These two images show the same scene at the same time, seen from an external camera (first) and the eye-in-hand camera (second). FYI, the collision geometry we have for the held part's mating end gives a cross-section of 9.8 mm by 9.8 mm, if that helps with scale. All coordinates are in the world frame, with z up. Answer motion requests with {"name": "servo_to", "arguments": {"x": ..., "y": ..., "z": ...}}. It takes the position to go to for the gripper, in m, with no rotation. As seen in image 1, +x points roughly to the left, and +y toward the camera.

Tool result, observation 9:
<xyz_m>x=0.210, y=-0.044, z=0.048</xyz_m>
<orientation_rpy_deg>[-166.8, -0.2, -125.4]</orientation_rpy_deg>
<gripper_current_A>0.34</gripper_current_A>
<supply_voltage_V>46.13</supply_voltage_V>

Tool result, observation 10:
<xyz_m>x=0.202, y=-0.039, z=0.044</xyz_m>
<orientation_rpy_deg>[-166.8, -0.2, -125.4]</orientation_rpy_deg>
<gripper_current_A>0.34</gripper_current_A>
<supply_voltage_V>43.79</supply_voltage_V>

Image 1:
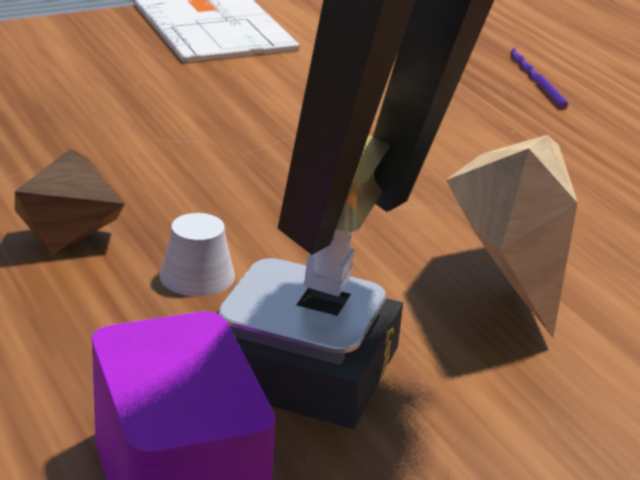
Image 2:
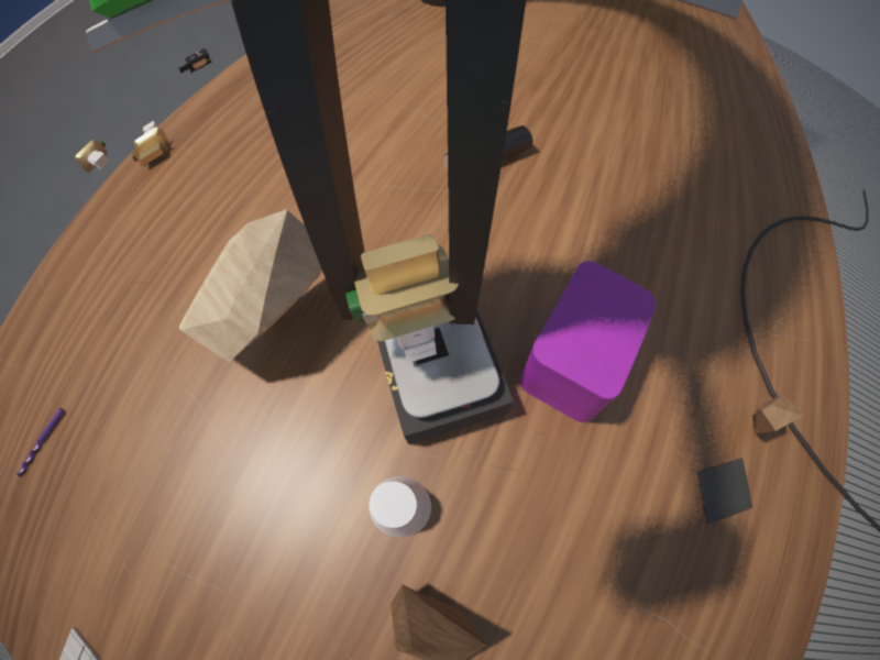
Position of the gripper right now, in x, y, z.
x=0.202, y=-0.039, z=0.044

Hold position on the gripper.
{"name": "servo_to", "arguments": {"x": 0.202, "y": -0.039, "z": 0.044}}

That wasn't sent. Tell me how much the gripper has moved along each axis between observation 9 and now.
x=-0.008, y=0.005, z=-0.004
